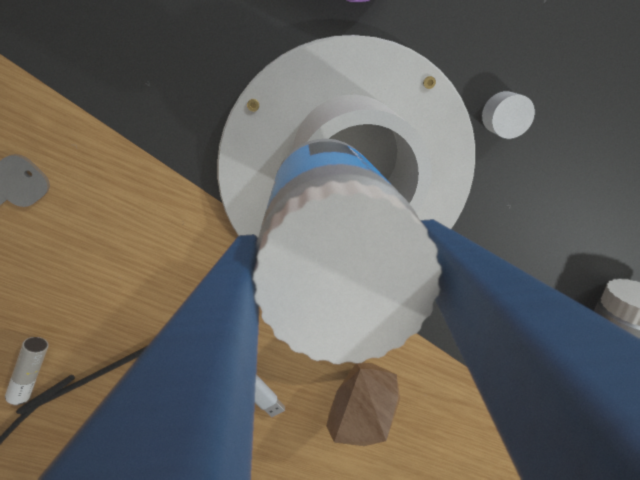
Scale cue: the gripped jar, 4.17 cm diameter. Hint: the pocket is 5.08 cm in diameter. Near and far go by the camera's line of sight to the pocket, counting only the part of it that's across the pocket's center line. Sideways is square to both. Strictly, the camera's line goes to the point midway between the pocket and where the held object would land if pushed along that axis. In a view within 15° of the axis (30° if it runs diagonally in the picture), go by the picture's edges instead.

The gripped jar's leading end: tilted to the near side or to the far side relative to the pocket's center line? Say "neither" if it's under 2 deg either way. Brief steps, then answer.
Leading end at (324, 188)
50 mm back along its center line: (332, 223)
If it were straight, that would be at (338, 242)
The difference has a component of 19.5 px to the near side
At about 2.86 px/mm, that's 19.5 / 2.86 = 6.8 mm
Its tail end leans asin(6.8 / 50) = 8° that way, so its leading end points to the far side
So: far side
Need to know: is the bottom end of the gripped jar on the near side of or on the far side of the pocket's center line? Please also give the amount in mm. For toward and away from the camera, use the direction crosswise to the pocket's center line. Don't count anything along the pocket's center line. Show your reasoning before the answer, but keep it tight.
Leading end at (324, 188), pocket at (363, 180)
Gap along the axis ≈ 13.2 mm
Pushed straight in, it lands at (321, 178)
Its miss has a component of 18.0 px to the near side
Scale that way ≈ 2.09 px/mm
Offset = 18.0 / 2.09 = 8.6 mm
So: 8.6 mm to the near side
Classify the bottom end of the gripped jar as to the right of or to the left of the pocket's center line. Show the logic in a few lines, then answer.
Leading end at (324, 188), pocket at (363, 180)
Gap along the axis ≈ 13.2 mm
Pushed straight in, it lands at (321, 178)
Its miss has a component of 38.4 px left
Scale that way ≈ 2.23 px/mm
Offset = 38.4 / 2.23 = 17.2 mm
So: left
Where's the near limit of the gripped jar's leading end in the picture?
(306, 146)
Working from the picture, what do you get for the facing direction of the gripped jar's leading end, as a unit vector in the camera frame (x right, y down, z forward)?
[-0.04, -0.33, 0.94]
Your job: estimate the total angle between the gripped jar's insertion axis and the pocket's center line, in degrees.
8
